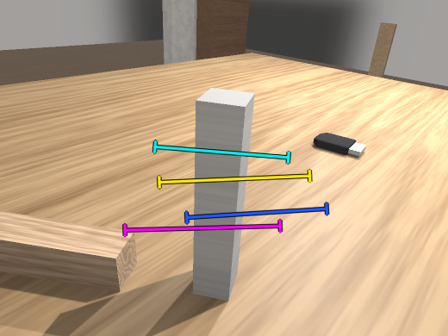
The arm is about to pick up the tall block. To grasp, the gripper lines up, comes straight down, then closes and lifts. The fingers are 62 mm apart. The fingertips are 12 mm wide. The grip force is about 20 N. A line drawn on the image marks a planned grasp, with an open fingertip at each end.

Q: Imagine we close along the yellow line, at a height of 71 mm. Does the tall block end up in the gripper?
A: No
